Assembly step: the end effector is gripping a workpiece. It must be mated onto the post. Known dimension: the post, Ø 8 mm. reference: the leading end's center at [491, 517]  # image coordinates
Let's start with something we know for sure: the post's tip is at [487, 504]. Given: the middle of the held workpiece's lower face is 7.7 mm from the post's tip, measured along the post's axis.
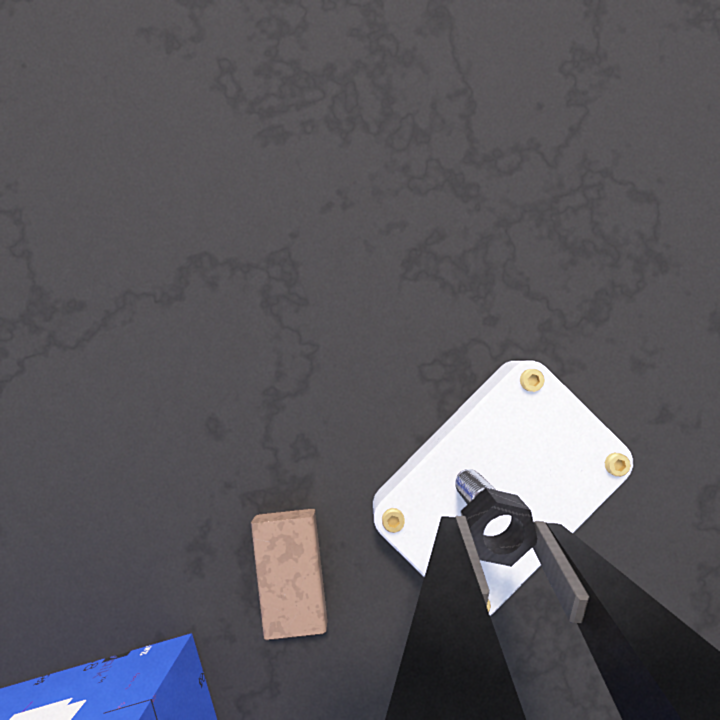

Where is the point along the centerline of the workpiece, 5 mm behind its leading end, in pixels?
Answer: [500, 530]
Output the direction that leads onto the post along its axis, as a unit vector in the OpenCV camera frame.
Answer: [0.00, 0.00, 1.00]
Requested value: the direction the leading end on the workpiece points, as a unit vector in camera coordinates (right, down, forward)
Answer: [-0.07, -0.17, 0.98]
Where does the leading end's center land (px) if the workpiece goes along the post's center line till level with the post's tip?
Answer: [482, 505]
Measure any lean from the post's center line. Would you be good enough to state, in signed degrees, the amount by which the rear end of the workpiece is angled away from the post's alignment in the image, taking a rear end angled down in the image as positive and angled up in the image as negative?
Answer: +9°
